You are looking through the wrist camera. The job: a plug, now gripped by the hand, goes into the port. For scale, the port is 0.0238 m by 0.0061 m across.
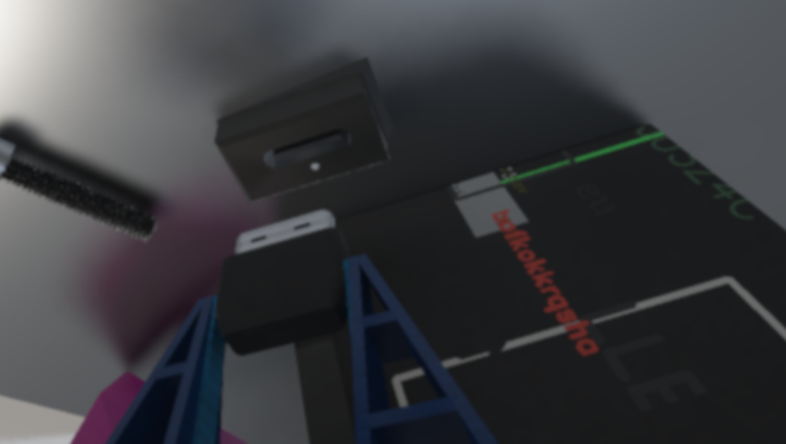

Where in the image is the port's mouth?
[307, 148]
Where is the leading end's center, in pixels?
[285, 229]
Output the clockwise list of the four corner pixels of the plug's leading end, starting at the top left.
[233, 235], [328, 206], [337, 224], [243, 251]
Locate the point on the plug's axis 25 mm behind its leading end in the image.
[283, 320]
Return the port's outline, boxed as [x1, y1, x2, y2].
[264, 128, 351, 168]
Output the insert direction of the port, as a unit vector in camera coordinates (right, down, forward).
[0.00, -0.55, 0.83]
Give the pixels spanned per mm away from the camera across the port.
3.1
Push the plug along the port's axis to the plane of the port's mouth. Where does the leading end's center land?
[286, 161]
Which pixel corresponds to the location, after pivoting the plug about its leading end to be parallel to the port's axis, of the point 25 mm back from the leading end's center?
[283, 320]
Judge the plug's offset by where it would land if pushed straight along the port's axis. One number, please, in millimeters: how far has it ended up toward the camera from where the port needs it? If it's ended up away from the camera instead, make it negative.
-4 mm
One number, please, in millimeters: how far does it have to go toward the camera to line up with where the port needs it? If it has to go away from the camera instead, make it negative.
+4 mm
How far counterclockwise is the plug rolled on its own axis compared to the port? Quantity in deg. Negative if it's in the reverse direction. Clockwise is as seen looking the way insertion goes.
0
